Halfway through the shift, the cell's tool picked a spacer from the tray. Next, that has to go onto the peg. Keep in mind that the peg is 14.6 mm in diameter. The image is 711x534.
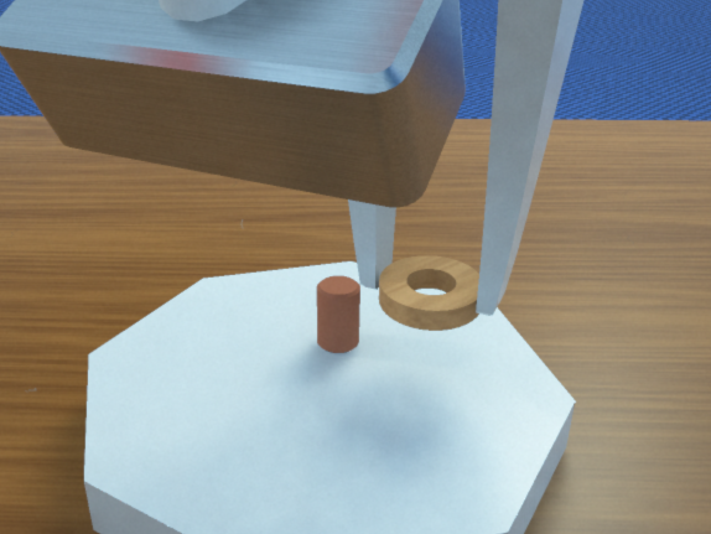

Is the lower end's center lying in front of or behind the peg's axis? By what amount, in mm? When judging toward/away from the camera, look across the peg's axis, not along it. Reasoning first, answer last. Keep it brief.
Lower end at (430, 301), peg at (338, 284)
Gap along the axis ≈ 2.7 mm
Pushed straight on, it lands at (429, 308)
Its miss has a component of 19.6 px toward the viewer
Scale that way ≈ 1.59 px/mm
Offset = 19.6 / 1.59 = 12.3 mm
=> 12.3 mm in front

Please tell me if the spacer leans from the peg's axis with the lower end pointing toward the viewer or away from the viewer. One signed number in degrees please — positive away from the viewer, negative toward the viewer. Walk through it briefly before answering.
If it were straight, the spacer would be seen about 59° from end-on
It's seen about 57° from end-on
Its top leans 59 - 57 = 2° toward the viewer, so its lower end points away from the viewer
=> +2
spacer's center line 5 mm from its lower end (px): (430, 287)
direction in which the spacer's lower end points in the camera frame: [0.02, 0.86, 0.51]
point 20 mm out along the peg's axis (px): (339, 230)
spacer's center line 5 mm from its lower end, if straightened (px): (431, 287)
